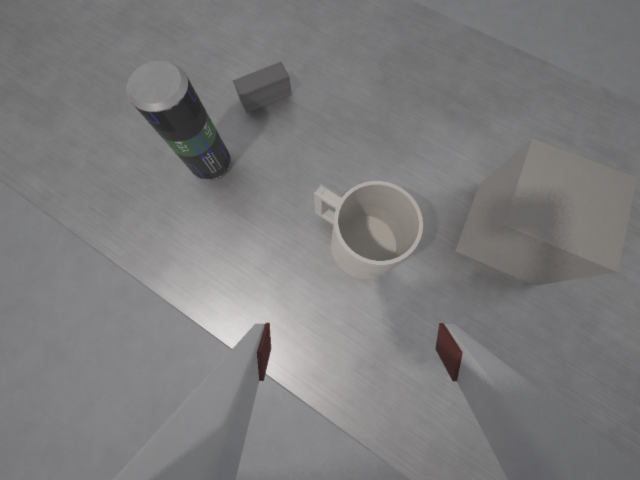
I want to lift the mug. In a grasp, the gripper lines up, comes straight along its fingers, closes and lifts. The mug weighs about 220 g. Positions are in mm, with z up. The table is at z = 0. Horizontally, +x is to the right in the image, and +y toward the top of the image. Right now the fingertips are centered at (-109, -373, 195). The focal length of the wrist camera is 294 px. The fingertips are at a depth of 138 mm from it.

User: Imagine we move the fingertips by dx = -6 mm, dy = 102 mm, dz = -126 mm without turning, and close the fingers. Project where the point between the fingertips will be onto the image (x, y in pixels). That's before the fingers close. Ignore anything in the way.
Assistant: (330, 220)

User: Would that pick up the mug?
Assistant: Yes

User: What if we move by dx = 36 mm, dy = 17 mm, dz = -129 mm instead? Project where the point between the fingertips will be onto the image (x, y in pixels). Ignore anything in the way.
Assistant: (377, 308)

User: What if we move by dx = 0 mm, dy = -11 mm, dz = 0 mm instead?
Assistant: (354, 361)

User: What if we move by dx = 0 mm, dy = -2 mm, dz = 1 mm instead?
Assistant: (354, 339)

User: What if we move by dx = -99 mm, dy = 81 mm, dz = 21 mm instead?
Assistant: (144, 159)
